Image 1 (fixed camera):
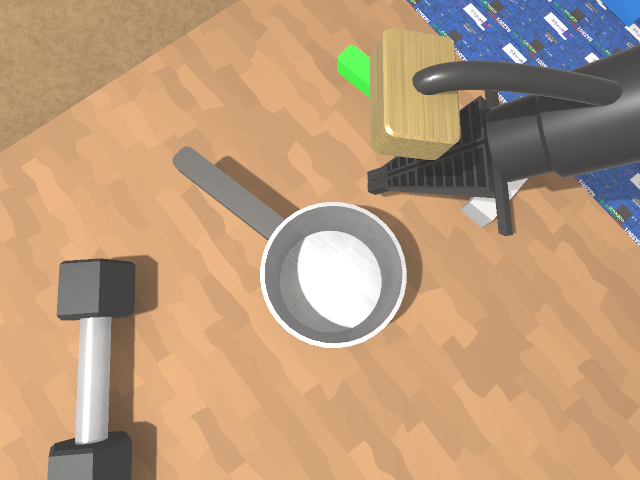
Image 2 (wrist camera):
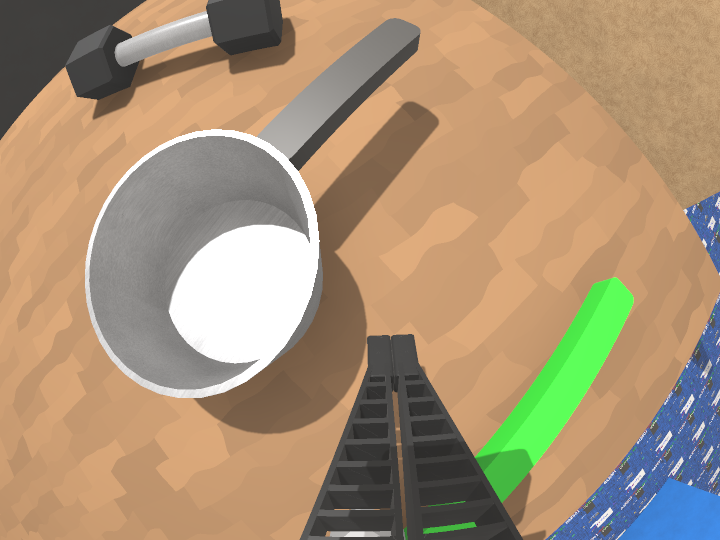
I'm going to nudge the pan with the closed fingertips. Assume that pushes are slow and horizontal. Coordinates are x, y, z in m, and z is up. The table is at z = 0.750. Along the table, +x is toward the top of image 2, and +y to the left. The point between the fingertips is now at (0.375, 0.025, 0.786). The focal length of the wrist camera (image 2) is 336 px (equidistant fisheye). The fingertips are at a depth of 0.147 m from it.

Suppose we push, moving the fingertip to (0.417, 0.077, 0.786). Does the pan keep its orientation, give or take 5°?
No.
